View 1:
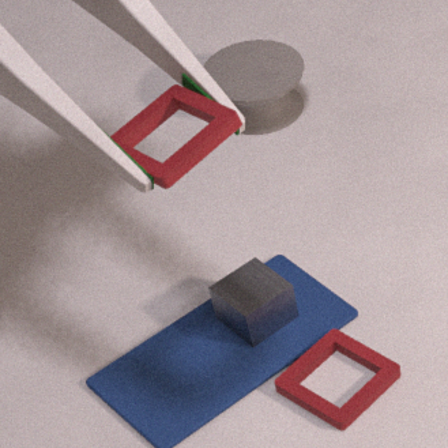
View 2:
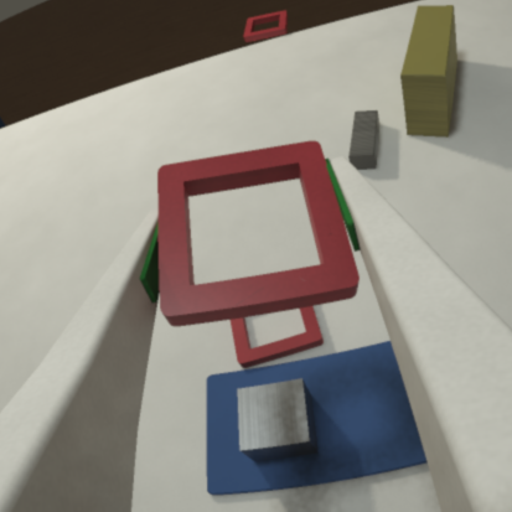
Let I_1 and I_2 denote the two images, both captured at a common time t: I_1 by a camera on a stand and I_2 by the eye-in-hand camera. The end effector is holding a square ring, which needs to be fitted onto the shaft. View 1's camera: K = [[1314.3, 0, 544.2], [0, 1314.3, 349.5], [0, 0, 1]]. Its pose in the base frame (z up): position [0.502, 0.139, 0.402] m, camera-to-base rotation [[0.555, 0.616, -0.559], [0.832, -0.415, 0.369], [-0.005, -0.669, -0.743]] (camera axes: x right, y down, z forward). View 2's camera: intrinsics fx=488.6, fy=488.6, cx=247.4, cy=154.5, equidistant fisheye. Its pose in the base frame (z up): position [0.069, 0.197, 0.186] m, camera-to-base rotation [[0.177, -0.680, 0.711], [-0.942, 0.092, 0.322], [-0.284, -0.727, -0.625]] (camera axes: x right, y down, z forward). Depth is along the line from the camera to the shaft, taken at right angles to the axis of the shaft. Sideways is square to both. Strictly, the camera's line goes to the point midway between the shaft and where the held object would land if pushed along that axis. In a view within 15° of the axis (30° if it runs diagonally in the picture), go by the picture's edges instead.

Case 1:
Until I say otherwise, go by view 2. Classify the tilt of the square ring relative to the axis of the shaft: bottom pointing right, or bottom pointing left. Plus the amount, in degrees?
6° left
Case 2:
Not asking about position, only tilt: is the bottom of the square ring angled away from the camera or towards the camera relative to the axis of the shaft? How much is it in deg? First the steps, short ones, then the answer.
Bottom at (251, 234)
10 mm back along its center line: (245, 206)
If it were straight, that would be at (236, 202)
The difference has a component of 7.2 px towards the camera
At about 3.65 px/mm, that's 7.2 / 3.65 = 2.0 mm
Its upper end leans asin(2.0 / 10) = 12° that way, so its bottom points away from the camera
Answer: 12° away
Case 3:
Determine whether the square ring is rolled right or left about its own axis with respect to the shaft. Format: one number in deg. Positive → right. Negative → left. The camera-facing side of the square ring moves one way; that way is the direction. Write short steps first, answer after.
Across its bottom, its midline runs from (164, 248) to (337, 219)
Matched to the shaft, that would run from (164, 244) to (338, 223)
So it's rolled about 3° right
Answer: 3
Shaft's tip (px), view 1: (250, 286)
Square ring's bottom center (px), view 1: (174, 141)
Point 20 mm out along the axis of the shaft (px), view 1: (241, 250)
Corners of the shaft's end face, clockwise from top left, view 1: (208, 287), (255, 257), (292, 285), (245, 316)
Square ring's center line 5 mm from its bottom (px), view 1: (168, 130)
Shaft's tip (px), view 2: (271, 414)
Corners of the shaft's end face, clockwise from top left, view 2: (237, 388), (302, 378), (309, 441), (239, 450)
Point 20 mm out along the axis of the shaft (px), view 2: (256, 395)
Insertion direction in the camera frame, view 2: [0.28, 0.73, 0.62]
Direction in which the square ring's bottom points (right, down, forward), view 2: [0.11, 0.66, 0.74]
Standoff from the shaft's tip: 90.1 mm
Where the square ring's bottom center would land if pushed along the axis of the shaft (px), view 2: (322, 389)
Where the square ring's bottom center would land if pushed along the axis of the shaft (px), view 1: (222, 318)
